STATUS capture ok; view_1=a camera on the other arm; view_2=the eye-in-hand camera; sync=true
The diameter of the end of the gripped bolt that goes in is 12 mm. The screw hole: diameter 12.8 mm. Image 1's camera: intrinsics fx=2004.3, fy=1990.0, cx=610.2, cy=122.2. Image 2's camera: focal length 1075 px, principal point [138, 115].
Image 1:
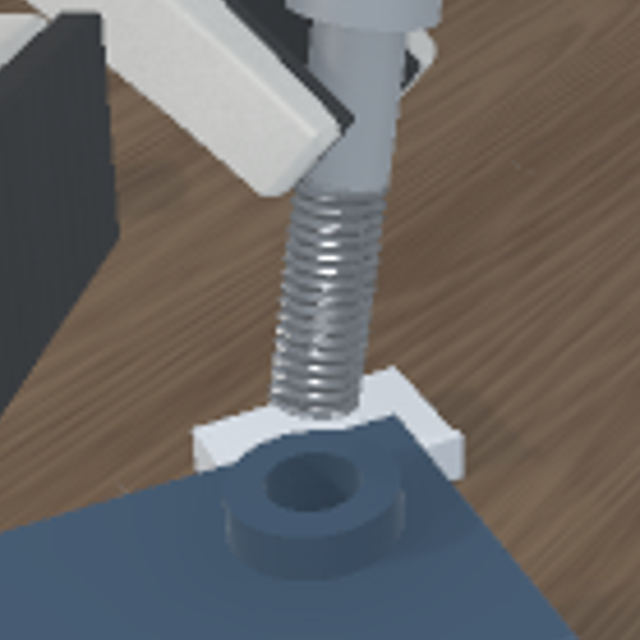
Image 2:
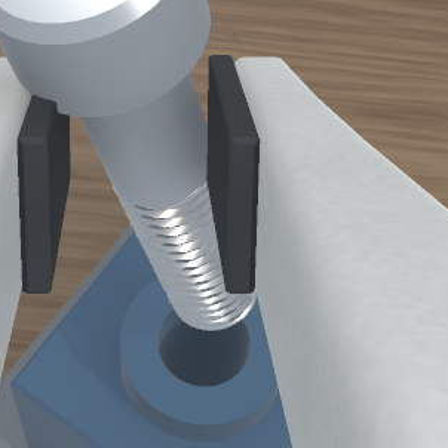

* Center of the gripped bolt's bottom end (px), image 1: [314, 401]
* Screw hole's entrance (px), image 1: [312, 481]
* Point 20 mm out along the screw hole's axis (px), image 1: [304, 355]
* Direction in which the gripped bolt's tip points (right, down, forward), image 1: [-0.15, 0.95, 0.26]
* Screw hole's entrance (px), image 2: [203, 341]
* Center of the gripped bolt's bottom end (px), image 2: [214, 290]
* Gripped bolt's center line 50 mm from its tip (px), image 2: [115, 47]
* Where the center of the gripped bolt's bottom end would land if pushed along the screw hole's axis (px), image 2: [208, 331]
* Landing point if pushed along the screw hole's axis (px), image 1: [319, 487]

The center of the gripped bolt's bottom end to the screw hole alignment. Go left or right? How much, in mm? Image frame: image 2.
0 mm

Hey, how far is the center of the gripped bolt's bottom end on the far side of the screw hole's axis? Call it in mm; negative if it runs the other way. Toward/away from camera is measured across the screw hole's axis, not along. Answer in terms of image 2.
2

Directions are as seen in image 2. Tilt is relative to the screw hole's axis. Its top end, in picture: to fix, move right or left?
right

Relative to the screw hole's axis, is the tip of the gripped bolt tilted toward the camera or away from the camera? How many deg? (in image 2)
0 deg

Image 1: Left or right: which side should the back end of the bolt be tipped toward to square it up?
Left

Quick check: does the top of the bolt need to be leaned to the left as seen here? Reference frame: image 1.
Yes.
